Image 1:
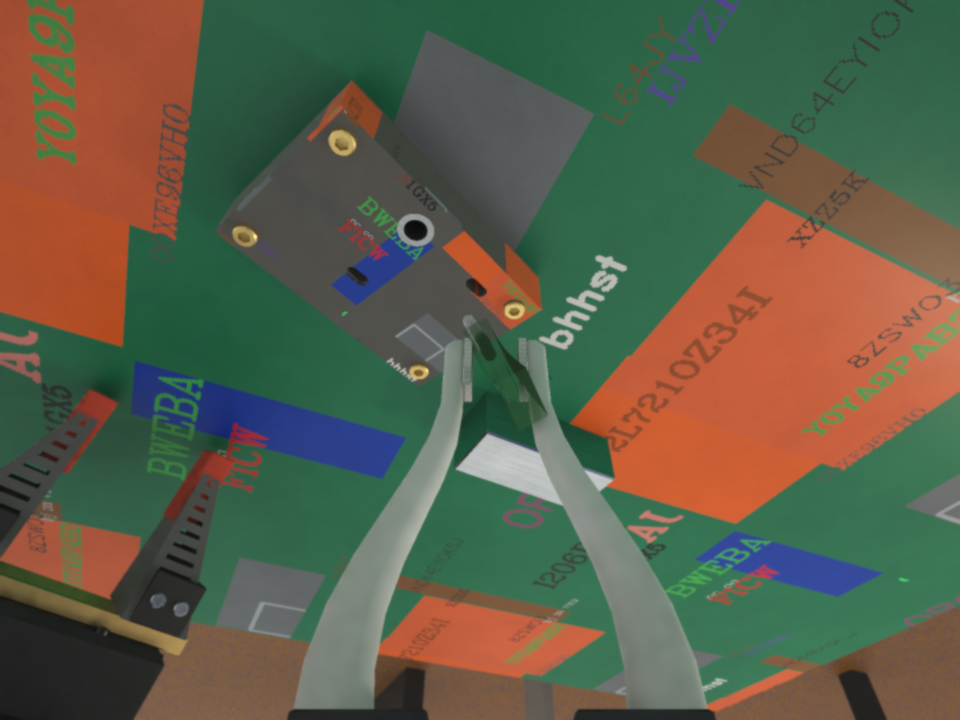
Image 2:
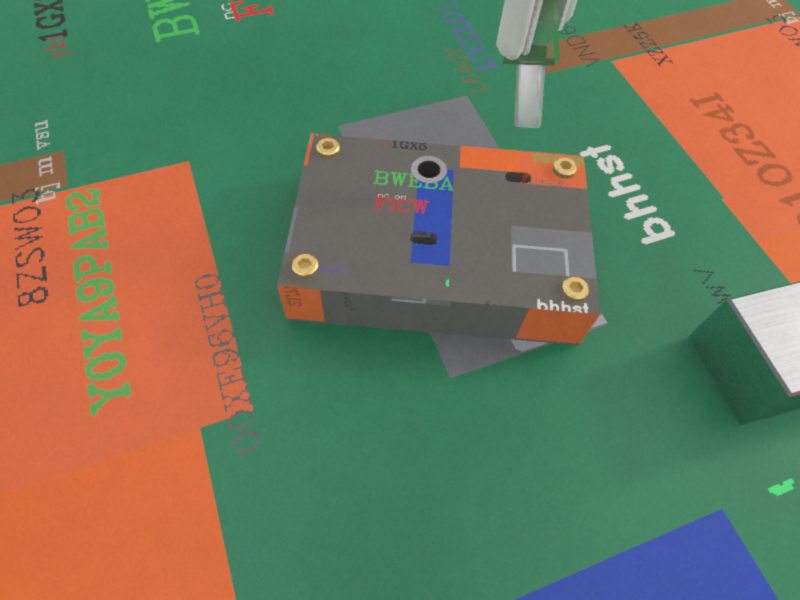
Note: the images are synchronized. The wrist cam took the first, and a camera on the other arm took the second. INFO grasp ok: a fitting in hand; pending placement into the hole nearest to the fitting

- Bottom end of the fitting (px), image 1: [470, 325]
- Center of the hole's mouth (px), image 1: [475, 287]
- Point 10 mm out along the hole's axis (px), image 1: [475, 311]
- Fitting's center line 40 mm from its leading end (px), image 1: [515, 390]
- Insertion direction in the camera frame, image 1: [0.00, -0.69, 0.73]
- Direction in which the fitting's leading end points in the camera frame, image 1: [-0.23, -0.36, 0.90]
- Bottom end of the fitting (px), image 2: [527, 125]
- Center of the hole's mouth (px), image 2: [518, 176]
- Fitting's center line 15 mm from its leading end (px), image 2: [531, 57]
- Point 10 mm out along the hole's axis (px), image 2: [527, 148]
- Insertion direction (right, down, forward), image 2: [-0.03, 0.50, 0.86]
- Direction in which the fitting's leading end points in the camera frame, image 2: [0.06, 0.82, 0.57]
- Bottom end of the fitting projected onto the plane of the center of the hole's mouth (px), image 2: [512, 176]
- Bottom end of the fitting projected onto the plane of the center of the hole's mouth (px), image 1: [472, 284]
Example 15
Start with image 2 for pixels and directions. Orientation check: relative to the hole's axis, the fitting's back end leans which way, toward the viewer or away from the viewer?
Away
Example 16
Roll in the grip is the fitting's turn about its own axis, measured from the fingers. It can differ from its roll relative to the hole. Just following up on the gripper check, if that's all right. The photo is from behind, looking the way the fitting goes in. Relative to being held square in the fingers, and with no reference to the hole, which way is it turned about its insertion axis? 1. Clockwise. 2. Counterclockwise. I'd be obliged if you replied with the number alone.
2
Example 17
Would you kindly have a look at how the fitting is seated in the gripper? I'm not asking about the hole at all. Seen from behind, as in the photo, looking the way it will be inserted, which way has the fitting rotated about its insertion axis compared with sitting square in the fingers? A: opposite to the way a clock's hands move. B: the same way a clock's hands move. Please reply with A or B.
A
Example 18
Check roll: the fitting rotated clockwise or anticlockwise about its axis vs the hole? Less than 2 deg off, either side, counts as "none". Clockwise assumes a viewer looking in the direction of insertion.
Clockwise
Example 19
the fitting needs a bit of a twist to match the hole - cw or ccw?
ccw
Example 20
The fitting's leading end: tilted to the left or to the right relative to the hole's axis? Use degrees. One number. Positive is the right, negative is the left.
13
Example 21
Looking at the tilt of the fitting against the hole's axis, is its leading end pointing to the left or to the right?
Right
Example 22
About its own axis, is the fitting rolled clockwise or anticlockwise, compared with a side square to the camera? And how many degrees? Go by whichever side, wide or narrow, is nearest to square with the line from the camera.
Clockwise, 12 deg
